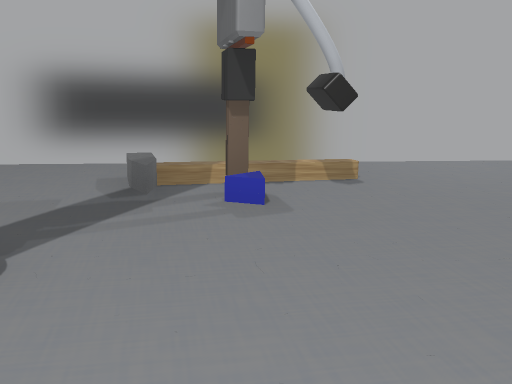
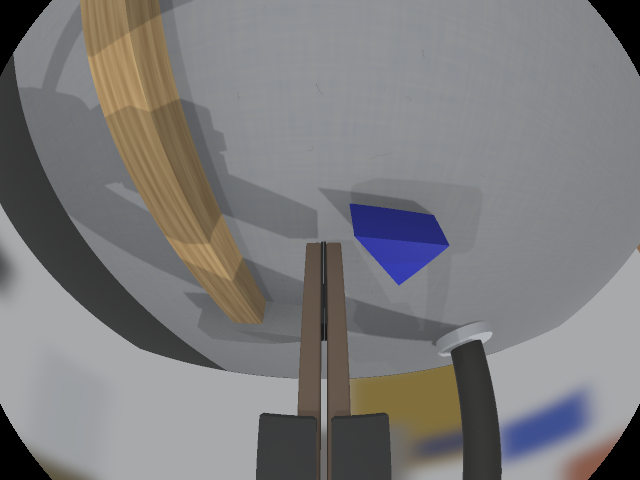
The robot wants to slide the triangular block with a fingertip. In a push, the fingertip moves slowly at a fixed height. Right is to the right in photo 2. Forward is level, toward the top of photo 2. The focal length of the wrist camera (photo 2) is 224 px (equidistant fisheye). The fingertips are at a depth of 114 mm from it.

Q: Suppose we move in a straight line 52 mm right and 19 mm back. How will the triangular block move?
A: It slides, and turns counterclockwise by about 25° (seen from above).

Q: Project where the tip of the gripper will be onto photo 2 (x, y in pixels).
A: (408, 275)

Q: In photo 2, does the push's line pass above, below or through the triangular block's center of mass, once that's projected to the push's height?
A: Below it

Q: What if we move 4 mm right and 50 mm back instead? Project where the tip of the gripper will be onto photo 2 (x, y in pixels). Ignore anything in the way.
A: (328, 303)
